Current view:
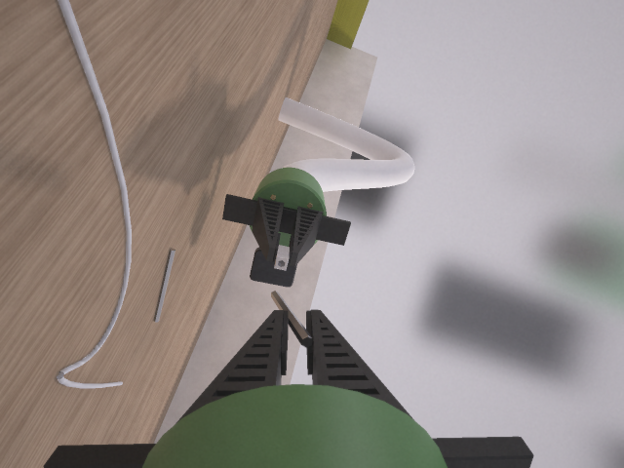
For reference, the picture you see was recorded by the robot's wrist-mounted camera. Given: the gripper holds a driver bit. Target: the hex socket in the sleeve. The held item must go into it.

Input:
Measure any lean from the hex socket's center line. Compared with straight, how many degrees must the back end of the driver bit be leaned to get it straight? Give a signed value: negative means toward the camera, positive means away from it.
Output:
+17°

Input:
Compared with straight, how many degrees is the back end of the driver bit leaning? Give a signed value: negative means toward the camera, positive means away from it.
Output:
-17°

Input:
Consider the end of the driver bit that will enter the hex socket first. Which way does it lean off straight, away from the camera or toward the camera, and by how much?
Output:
Away from the camera, 17°

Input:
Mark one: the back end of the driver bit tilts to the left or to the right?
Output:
right

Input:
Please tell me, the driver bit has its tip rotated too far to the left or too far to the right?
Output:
Too far to the left.

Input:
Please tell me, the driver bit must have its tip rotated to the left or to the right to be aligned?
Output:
To the right.

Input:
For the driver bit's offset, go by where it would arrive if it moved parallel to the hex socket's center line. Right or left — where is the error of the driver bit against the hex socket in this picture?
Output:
Left

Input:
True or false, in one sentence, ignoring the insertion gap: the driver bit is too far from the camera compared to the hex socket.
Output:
True, it is too far from the camera.

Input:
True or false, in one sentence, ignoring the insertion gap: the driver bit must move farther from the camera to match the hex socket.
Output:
False, it must not move farther from the camera.
